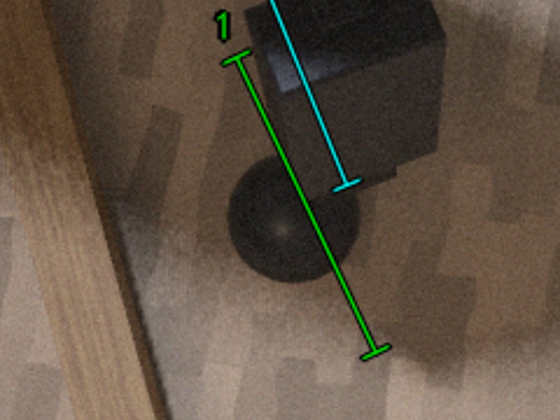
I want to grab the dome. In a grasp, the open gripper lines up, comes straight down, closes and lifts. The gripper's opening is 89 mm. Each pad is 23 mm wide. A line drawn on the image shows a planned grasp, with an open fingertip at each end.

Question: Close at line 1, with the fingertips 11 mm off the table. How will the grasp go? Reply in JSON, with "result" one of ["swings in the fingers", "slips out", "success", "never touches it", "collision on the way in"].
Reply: {"result": "slips out"}
